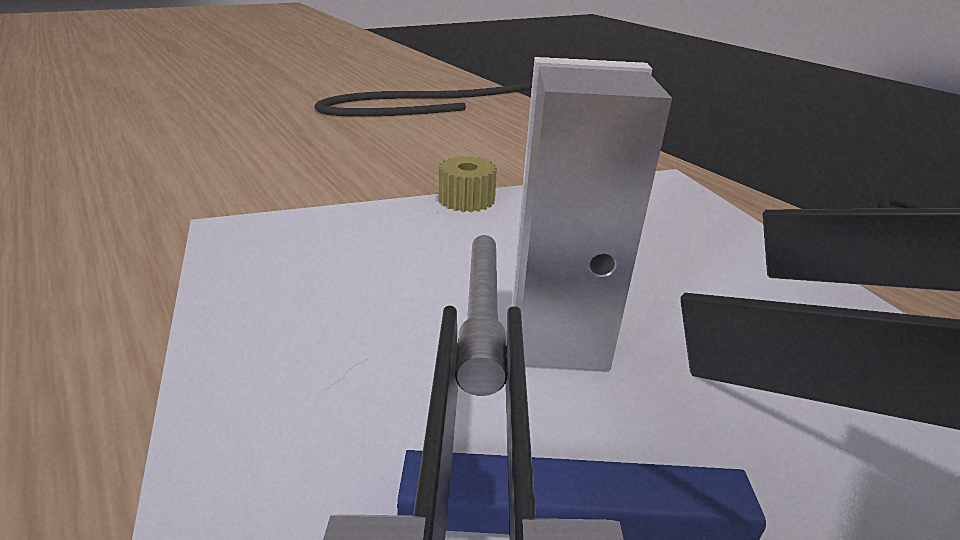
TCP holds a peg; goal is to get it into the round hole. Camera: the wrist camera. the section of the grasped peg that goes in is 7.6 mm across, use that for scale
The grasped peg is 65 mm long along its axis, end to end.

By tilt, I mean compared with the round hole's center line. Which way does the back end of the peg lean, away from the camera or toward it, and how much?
Toward the camera, 5 degrees.

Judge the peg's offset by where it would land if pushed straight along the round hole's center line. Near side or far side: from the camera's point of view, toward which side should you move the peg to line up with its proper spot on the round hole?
Far side

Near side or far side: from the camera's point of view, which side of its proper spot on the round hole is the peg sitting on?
Near side

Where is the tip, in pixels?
(484, 246)

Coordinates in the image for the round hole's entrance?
(602, 265)

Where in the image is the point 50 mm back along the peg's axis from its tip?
(482, 336)

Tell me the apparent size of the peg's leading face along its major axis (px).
24 px

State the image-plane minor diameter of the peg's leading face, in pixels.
22 px

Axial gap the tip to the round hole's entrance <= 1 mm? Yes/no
no

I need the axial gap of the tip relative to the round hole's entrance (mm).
7 mm

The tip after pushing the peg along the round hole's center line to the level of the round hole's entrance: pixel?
(484, 235)

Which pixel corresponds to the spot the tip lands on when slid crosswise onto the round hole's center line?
(605, 276)
